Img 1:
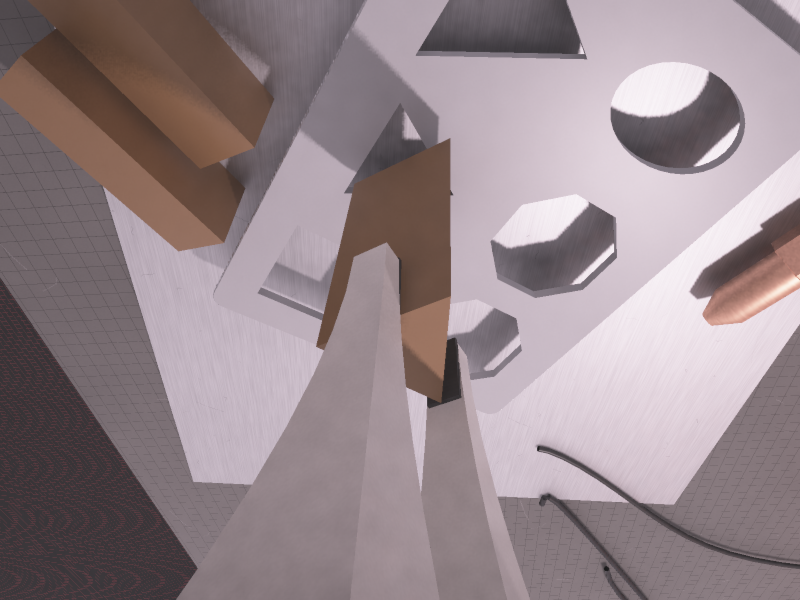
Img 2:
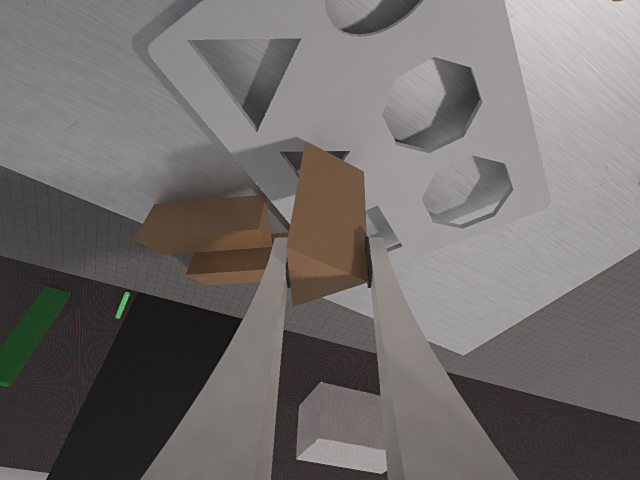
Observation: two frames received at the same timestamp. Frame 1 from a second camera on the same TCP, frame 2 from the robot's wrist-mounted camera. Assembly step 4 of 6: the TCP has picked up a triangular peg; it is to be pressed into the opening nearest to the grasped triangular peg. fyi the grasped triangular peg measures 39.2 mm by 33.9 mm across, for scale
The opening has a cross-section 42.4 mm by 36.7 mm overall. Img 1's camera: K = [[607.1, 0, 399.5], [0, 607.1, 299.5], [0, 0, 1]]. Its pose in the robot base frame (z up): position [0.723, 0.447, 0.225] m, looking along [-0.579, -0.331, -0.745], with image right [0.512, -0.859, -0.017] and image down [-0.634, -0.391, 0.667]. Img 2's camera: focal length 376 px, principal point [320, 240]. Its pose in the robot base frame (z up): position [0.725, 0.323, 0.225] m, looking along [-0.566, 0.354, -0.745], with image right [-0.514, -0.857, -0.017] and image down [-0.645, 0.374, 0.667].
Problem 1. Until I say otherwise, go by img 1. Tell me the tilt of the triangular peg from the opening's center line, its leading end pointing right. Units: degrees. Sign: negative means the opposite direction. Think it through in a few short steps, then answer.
Leading end at [415, 186]
50 mm back along its center line: [408, 269]
If it were straight, that would be at [416, 272]
The difference has a component of 7.3 px left
At about 3.28 px/mm, that's 7.3 / 3.28 = 2.2 mm
Its back end leans asin(2.2 / 50) = 3° that way, so its leading end points right
Final answer: +3

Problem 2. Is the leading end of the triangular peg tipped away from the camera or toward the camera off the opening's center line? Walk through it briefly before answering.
If it were straight, the triangular peg would be seen about 31° from end-on
It's seen about 30° from end-on
Its back end leans 31 - 30 = 1° toward the camera, so its leading end points away from the camera
Final answer: Away

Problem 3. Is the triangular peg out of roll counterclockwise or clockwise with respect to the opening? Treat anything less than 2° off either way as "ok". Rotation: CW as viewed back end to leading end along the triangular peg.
Clockwise

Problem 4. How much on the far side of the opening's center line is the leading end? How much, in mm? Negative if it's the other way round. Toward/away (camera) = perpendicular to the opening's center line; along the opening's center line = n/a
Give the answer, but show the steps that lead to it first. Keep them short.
Img 1: leading end at [415, 186], opening at [399, 166]
Img 2: leading end at [325, 170], opening at [315, 169]
Let g be the gap along the axis, d the offset away from img 1's camera, and s the offset to the right in img 1
s ≈ 6.2 mm
In img 1 it looks 7.1 mm out along the axis: 0.49 g + 0.87 d - 0.02 s = 7.1
In img 2 it looks 6.4 mm across the axis (right is positive): 0.9 d + 0.43 s = 6.4
Solving: g = 7.4 mm, d = 4.1 mm
Final answer: +4.1
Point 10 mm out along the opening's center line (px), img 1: [398, 180]
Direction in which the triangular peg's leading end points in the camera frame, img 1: [0.06, -0.65, 0.76]
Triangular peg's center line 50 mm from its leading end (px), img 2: [320, 226]
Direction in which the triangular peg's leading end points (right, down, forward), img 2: [0.06, -0.69, 0.73]
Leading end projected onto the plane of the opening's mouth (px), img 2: [325, 164]
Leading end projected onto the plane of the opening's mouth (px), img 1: [415, 176]
